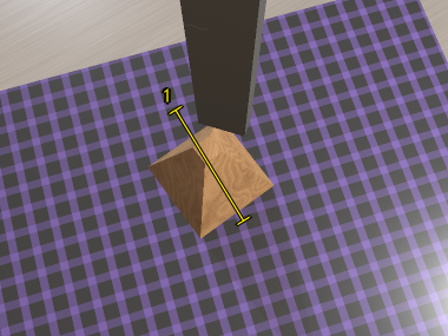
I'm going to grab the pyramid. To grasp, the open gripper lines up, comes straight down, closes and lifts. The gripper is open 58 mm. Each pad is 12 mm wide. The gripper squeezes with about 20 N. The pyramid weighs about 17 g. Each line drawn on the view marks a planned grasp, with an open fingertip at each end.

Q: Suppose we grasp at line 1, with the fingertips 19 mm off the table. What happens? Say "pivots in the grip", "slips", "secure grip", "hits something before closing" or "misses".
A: secure grip
